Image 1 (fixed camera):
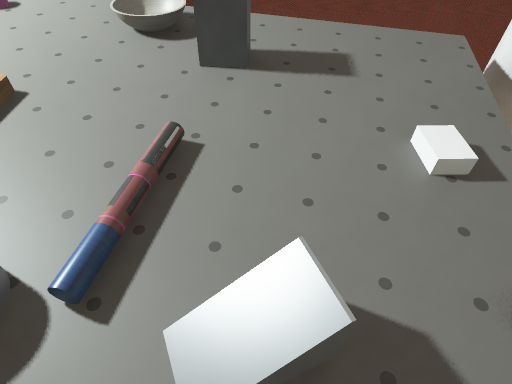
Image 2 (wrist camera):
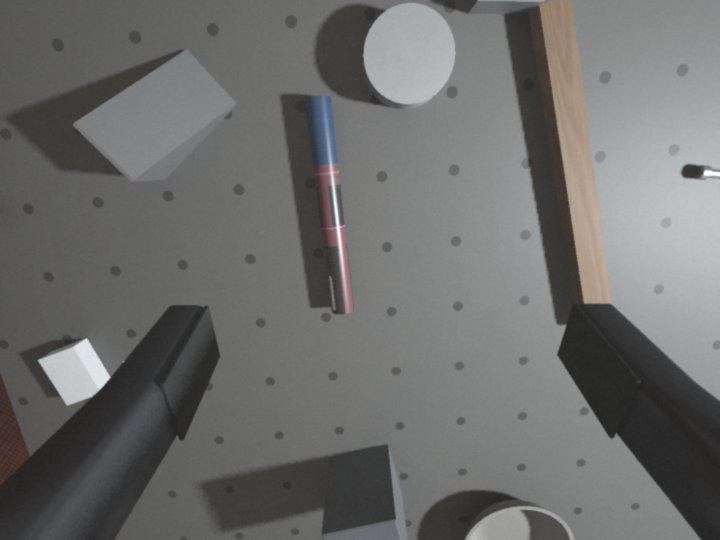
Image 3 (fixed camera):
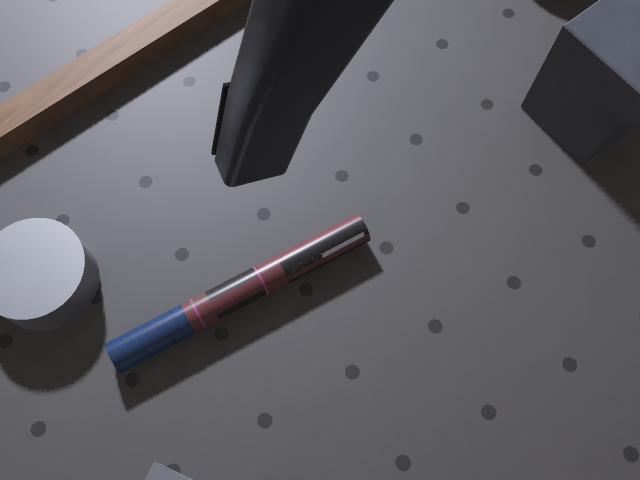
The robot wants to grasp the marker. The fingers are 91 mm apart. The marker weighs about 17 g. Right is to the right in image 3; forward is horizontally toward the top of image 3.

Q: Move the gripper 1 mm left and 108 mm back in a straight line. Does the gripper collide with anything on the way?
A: No
